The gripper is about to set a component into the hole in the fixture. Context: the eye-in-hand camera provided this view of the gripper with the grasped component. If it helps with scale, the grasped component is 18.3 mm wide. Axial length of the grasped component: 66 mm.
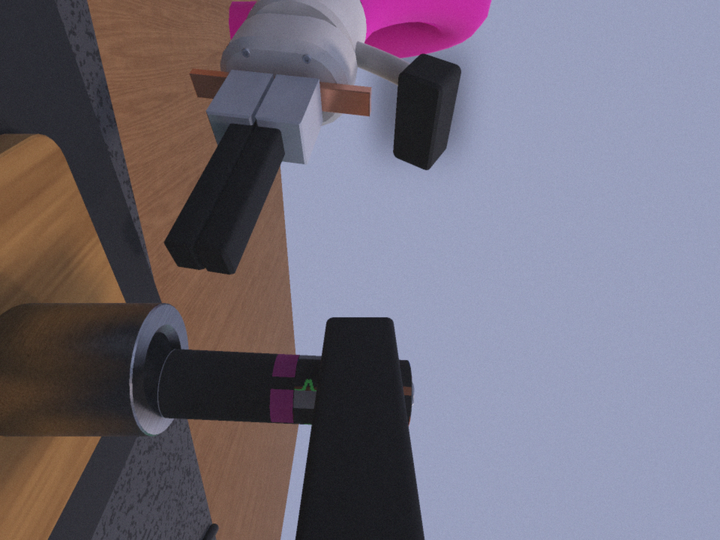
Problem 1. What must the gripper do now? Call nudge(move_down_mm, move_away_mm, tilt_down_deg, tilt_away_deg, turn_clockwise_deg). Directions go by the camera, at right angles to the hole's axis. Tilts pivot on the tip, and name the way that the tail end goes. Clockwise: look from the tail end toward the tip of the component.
nudge(-4.0, -3.6, -3, -2, 0)
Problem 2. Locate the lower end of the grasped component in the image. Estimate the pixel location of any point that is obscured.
(170, 382)
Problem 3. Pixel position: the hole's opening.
(164, 367)
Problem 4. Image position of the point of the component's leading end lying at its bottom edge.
(165, 417)
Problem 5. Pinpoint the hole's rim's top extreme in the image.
(168, 332)
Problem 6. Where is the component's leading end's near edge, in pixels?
(156, 383)
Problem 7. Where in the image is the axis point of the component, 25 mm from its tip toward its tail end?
(262, 387)
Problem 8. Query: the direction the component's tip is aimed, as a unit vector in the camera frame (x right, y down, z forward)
[-1.00, -0.05, -0.02]
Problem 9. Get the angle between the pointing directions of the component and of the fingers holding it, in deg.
90
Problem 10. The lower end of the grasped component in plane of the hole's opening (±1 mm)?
yes
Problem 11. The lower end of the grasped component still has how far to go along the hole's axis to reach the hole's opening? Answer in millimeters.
0.6 mm
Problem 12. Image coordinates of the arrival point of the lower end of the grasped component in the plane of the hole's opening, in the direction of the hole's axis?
(168, 382)
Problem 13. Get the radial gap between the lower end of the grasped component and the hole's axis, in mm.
5.4
